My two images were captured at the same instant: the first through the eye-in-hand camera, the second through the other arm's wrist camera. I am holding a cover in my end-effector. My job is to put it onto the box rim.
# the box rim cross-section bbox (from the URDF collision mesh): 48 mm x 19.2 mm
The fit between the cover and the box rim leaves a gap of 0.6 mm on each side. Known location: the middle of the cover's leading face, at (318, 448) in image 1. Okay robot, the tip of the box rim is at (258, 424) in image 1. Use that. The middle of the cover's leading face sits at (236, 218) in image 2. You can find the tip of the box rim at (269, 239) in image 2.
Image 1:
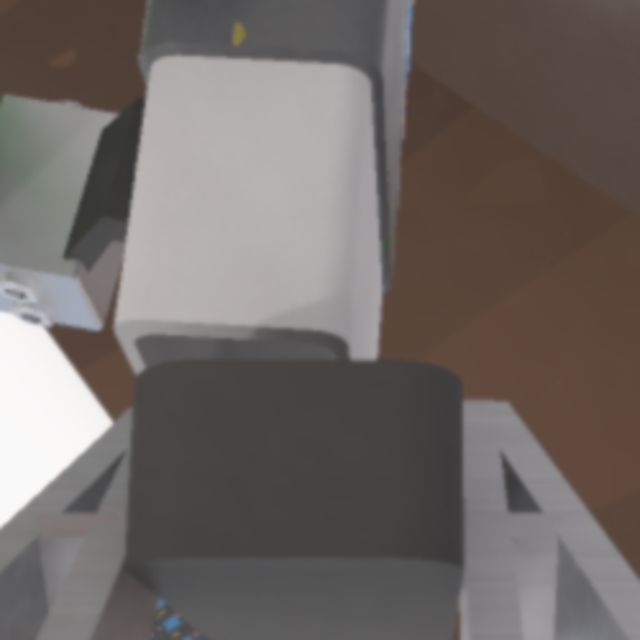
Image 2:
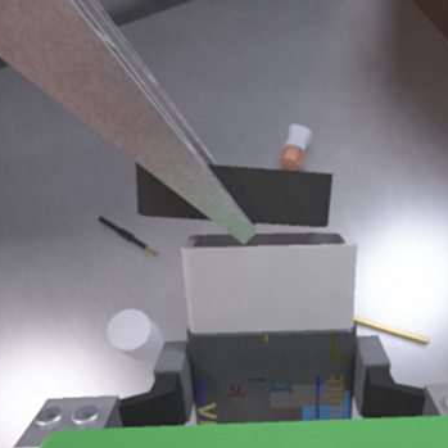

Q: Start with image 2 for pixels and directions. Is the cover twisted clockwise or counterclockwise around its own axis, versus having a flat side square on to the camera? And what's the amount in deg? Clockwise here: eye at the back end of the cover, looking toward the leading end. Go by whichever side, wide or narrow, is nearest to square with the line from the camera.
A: clockwise, 4°
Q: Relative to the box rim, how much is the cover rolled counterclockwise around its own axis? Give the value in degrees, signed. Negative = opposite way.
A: 0
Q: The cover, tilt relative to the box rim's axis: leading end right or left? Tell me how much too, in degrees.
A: left, 5°
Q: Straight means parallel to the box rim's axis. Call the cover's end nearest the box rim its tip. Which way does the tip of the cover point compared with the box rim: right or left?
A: Left
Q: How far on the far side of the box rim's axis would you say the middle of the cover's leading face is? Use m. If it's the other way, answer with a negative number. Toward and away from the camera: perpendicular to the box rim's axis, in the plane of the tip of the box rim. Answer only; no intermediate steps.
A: +0.0072
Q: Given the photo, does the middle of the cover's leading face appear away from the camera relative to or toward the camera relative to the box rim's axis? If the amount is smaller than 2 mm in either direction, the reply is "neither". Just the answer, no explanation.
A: away
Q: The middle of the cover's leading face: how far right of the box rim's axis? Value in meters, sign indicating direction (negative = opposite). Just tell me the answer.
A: -0.0095
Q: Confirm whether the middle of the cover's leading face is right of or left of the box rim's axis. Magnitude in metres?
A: left, 0.0095 m
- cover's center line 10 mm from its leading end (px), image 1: (316, 561)
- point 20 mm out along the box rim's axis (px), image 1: (236, 632)
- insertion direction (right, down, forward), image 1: [0.06, -0.94, 0.33]
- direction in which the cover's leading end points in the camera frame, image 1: [0.00, -0.97, 0.25]
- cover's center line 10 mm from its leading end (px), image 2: (237, 182)
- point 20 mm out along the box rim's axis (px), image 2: (267, 165)
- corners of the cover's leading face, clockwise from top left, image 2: (132, 215), (155, 209), (320, 220), (330, 228)
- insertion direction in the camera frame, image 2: [0.01, 0.93, 0.37]
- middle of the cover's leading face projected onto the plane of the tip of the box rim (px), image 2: (237, 235)
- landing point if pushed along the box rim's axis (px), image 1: (323, 392)
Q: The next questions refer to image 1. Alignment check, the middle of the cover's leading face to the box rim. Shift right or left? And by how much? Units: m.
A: left, 0.0057 m
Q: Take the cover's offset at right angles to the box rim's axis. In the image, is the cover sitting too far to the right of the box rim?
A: Yes
